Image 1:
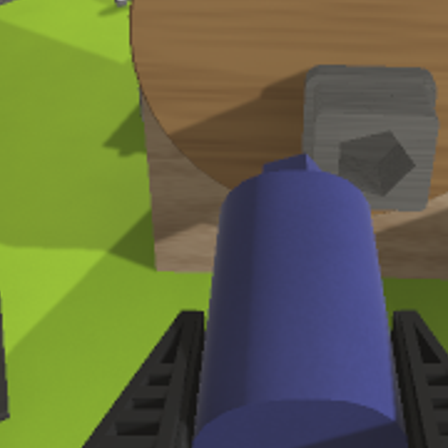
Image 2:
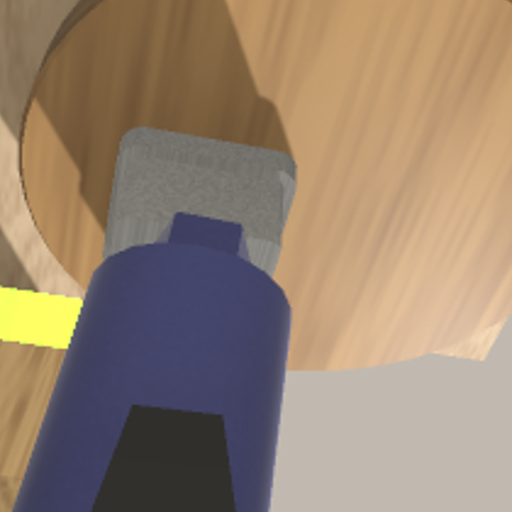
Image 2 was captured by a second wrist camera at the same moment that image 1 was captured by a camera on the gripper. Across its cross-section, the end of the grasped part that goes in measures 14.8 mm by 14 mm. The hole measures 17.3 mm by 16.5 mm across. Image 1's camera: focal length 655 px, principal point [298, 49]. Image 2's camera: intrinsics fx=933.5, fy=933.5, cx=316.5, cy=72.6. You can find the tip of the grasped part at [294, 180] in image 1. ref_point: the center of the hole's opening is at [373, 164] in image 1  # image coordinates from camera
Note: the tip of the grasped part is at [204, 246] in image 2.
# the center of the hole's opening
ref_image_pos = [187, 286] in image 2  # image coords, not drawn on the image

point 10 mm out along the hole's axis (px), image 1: [378, 194]
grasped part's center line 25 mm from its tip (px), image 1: [296, 278]
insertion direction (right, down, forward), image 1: [0.00, -0.44, 0.90]
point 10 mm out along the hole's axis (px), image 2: [179, 339]
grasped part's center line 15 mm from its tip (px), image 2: [183, 337]
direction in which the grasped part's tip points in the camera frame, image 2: [0.07, -0.61, 0.79]
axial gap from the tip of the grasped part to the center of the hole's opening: 6.8 mm
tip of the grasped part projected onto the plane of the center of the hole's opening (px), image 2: [208, 211]
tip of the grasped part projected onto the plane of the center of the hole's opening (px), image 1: [294, 160]
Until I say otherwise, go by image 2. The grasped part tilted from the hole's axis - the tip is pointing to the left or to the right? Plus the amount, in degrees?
right, 4°
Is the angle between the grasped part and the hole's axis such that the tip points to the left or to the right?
right
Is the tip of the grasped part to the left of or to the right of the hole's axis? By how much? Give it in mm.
right, 1.6 mm
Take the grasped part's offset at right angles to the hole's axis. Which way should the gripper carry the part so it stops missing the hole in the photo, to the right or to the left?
It should carry it to the left.
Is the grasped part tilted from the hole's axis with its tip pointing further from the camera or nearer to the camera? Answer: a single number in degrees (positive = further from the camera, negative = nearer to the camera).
-1
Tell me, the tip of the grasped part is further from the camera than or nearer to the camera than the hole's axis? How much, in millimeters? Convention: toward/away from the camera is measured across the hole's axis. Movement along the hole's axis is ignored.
nearer, 16.8 mm
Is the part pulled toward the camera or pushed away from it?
pulled
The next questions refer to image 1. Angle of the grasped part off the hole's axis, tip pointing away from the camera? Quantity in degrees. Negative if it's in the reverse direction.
-4
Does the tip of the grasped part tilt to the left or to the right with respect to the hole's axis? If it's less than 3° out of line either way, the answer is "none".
none
